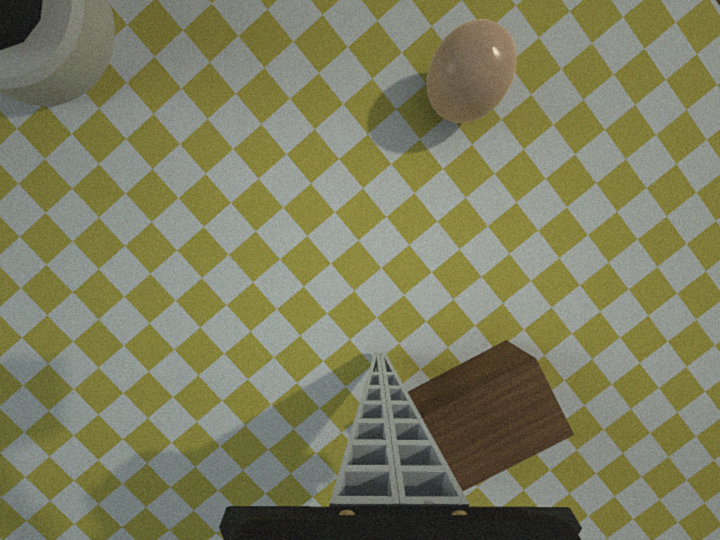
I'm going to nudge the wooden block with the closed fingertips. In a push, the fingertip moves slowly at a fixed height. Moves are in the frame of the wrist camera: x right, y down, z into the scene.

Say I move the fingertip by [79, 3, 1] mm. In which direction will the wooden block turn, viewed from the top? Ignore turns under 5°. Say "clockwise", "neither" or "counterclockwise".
clockwise
